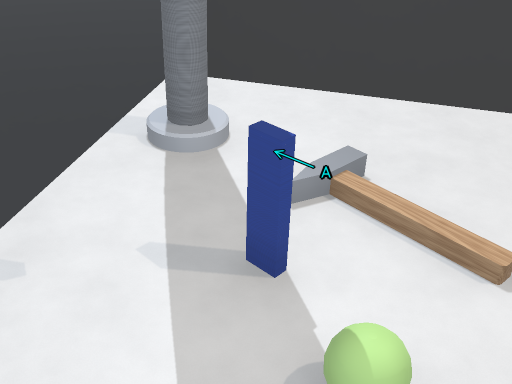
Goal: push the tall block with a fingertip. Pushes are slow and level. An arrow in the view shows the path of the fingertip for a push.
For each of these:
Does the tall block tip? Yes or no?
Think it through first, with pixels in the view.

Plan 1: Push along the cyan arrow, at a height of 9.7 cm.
Center of mass: (268, 202)
Path: (313, 167) to (274, 151)
The push is 9.7 cm up, and the edge of the base is 1.6 cm past the center of mass.
Tipping takes table friction over about 0.2, and most tables have more.
Answer: Yes
